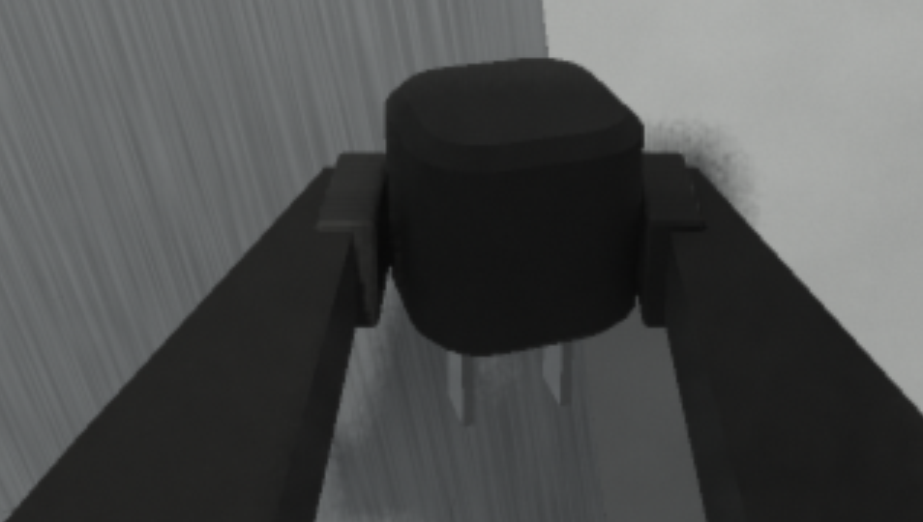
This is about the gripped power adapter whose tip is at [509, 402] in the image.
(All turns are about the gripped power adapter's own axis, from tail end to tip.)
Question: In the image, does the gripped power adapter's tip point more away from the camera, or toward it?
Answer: away

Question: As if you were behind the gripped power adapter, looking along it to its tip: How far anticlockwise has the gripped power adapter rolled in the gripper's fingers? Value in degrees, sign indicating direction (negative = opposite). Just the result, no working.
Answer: 18

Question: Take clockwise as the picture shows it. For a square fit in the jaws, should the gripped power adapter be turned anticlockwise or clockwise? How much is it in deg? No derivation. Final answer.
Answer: 18° clockwise

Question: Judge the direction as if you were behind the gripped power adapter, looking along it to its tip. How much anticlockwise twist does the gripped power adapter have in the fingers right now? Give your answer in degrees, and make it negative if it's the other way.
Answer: 18
